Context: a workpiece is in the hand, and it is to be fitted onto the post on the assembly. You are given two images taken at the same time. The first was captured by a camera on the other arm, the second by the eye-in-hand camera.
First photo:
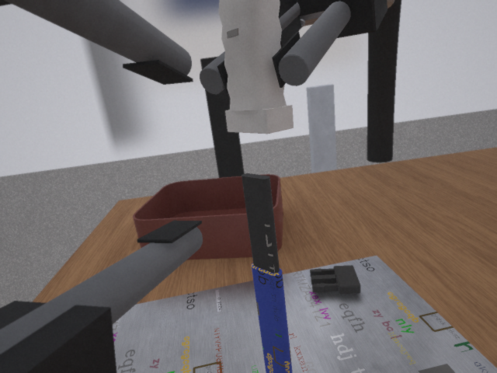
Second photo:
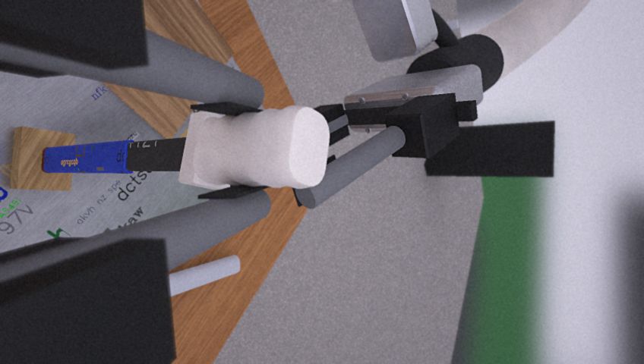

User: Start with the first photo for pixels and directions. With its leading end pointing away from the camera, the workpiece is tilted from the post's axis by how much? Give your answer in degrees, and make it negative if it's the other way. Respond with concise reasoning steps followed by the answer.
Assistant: If it were straight, the workpiece would be seen about 81° from end-on
It's seen about 83° from end-on
Its tail end leans 83 - 81 = 2° farther from the camera, so its leading end points closer to the camera
Answer: -2
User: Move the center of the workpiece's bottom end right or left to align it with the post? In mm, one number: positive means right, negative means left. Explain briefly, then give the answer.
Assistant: Leading end at (259, 130), post at (255, 176)
Gap along the axis ≈ 19.1 mm
Pushed straight on, it lands at (264, 171)
Its miss has a component of 9.3 px right
Scale that way ≈ 2.22 px/mm
Offset = 9.3 / 2.22 = 4.2 mm
Answer: -4.2
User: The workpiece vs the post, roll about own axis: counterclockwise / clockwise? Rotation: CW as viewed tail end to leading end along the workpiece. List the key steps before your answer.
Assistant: Across its leading end, its midline runs from (245, 132) to (272, 127)
Matched to the post, that would run from (247, 133) to (270, 127)
So it's rolled about 7° clockwise
Answer: clockwise
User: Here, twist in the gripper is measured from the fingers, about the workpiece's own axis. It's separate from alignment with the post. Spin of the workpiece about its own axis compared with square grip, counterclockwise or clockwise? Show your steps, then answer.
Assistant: Across its leading end, its midline runs from (245, 132) to (272, 127)
Square in the fingers, that would run from (250, 133) to (268, 127)
So it's rolled about 17° clockwise
Answer: clockwise
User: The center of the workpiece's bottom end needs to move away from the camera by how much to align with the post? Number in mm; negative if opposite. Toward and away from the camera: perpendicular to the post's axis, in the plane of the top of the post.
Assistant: -5.7
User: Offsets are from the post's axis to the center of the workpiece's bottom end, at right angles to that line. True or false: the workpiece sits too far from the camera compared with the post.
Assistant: True
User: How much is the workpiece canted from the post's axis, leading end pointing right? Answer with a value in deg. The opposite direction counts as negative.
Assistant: -1
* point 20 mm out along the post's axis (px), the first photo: (249, 131)
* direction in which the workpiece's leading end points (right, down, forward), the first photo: [0.10, 0.95, 0.28]
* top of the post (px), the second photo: (188, 154)
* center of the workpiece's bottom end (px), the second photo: (202, 152)
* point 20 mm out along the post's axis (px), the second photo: (218, 152)
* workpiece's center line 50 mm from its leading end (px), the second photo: (302, 147)
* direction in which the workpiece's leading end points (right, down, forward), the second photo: [-0.81, -0.02, 0.59]
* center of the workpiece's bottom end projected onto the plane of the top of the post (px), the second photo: (173, 153)
